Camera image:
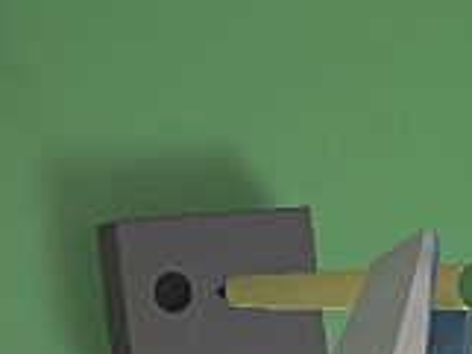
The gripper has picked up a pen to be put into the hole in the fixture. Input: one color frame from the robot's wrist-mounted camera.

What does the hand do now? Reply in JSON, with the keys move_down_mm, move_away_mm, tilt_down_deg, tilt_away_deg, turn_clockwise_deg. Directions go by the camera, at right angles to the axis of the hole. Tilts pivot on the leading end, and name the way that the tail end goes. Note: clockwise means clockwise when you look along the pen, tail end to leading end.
{"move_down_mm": 0.3, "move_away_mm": -0.2, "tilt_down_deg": 0, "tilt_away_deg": 0, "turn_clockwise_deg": 0}
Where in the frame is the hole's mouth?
(173, 292)
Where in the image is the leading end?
(213, 291)
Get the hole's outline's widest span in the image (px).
41 px
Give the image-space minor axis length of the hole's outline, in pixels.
38 px
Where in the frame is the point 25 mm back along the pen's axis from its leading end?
(243, 291)
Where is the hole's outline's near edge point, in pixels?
(154, 292)
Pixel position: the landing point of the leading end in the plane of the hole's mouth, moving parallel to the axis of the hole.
(174, 291)
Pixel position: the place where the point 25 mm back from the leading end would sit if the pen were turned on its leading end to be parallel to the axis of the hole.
(243, 291)
